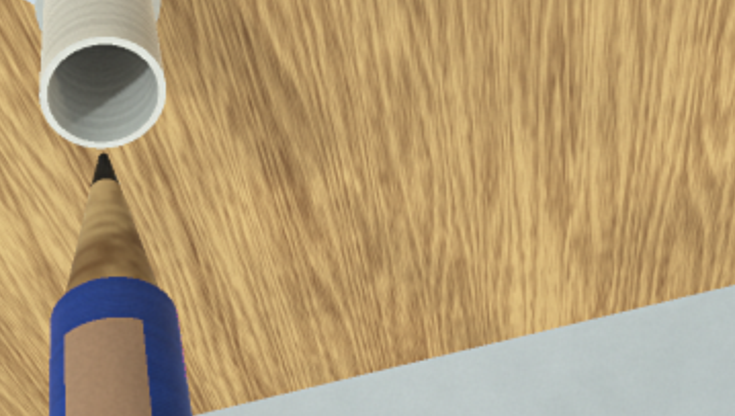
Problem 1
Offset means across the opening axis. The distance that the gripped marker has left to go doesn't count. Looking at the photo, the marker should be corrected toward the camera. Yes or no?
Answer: No
